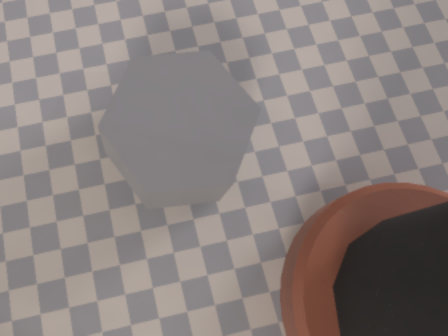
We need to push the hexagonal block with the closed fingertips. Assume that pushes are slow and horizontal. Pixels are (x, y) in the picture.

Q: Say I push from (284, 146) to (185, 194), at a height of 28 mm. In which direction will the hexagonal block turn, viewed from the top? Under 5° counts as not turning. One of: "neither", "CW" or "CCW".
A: CW

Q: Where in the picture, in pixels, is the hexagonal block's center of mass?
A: (177, 132)

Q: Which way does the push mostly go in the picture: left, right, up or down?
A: left
